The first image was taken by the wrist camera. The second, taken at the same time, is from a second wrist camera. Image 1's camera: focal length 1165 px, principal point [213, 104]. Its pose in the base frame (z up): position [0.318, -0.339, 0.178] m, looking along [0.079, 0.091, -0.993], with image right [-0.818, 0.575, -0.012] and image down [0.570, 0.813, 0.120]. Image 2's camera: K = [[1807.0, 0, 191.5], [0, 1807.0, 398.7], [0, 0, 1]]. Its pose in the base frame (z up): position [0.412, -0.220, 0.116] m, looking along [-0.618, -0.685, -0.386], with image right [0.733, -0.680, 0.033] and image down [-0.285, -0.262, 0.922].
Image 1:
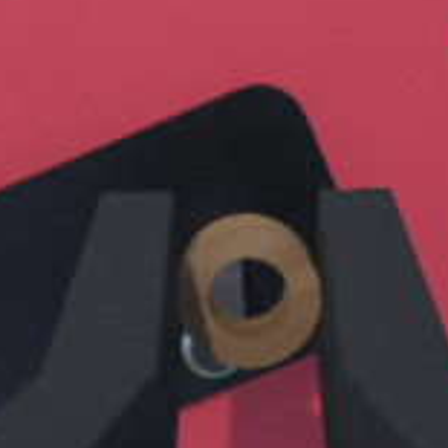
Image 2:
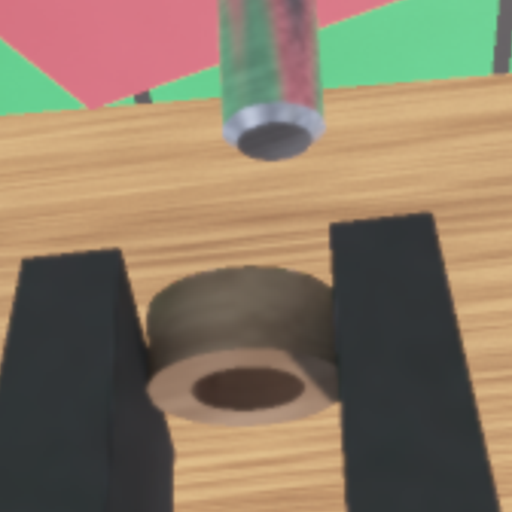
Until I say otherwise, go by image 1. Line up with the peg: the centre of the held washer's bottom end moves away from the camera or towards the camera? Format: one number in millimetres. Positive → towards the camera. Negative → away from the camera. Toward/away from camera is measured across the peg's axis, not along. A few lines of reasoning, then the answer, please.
Image 1: leading end at [246, 280], peg at [214, 349]
Image 2: leading end at [245, 308], peg at [274, 141]
Let g be the gap along the axis, d the offset away from image 1's camera, and s the offset to the right in image 1
s ≈ 3.6 mm
In image 1 it looks -7.2 mm out along the axis: 0.32 g + 0.95 d - 0.04 s = -7.2
In image 2 it looks 11.8 mm out along the axis: 0.86 g - 0.51 d + 0.04 s = 11.8
Solving: g = 7.6 mm, d = -10.0 mm
=> -10.0
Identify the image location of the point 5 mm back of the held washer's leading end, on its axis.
[248, 294]
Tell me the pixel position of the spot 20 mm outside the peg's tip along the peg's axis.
[211, 419]
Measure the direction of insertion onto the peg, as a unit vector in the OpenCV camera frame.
[0.01, -0.12, 0.99]
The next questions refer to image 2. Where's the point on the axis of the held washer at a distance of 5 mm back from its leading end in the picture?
[247, 370]
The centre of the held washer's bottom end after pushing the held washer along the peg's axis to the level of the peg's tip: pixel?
[240, 215]
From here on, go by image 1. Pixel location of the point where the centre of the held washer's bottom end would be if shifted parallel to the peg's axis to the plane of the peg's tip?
[245, 262]
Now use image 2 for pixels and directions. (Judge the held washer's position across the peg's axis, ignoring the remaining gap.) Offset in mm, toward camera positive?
-10.3 mm
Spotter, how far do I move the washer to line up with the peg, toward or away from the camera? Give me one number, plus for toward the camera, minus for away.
+10.3 mm
